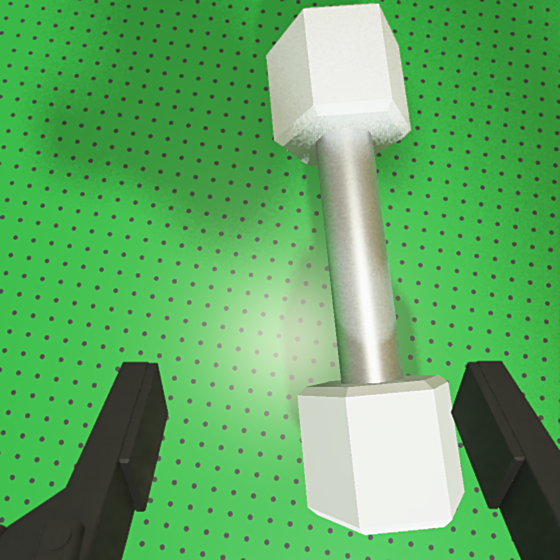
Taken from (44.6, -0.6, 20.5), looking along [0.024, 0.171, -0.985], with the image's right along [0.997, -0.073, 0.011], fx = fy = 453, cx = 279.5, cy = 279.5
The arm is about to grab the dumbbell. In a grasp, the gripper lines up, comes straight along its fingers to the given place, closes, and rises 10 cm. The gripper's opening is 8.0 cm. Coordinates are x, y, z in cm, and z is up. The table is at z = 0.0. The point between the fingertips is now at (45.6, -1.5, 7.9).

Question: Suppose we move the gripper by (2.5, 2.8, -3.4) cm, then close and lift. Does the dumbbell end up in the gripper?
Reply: No

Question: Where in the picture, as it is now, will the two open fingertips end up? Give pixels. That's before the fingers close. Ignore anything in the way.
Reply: (255, 296) and (477, 296)

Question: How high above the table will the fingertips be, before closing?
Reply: 4.5 cm

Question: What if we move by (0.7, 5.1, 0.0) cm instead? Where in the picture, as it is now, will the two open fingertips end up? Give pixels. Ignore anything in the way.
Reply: (184, 205) and (458, 206)
